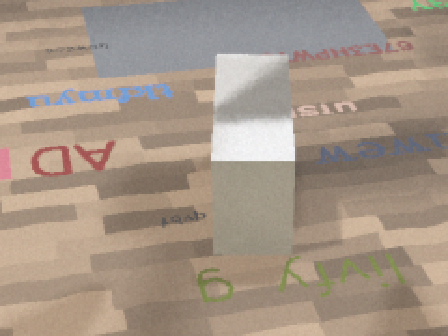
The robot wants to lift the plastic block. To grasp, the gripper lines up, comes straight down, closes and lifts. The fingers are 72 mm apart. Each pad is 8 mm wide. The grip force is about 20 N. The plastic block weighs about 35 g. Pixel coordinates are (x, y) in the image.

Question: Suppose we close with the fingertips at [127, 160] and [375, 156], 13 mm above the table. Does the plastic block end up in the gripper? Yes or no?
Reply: Yes
